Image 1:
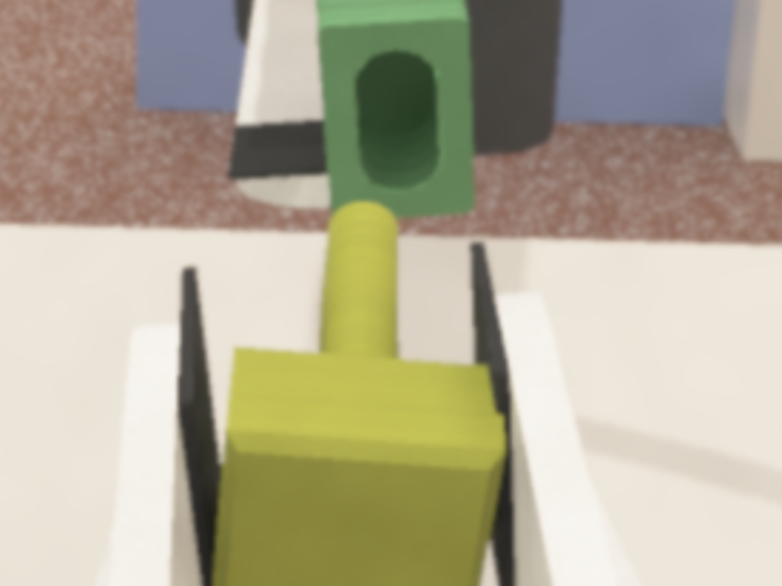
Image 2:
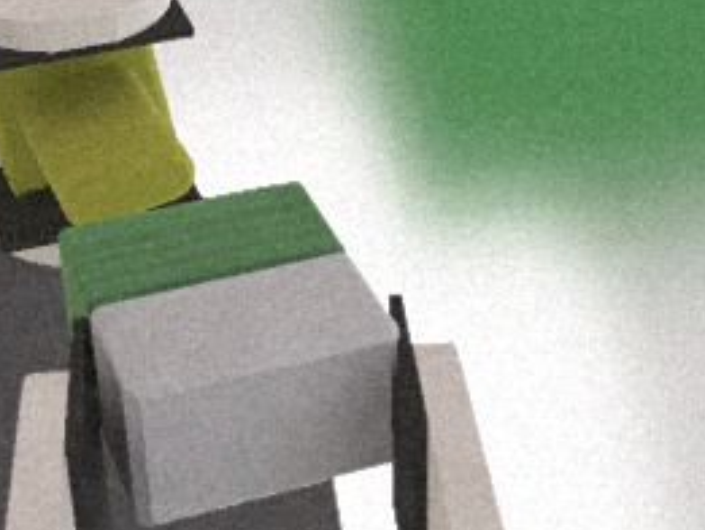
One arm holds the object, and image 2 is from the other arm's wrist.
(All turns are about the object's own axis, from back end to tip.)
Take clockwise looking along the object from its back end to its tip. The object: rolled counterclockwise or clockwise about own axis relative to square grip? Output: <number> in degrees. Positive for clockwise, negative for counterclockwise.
8.7
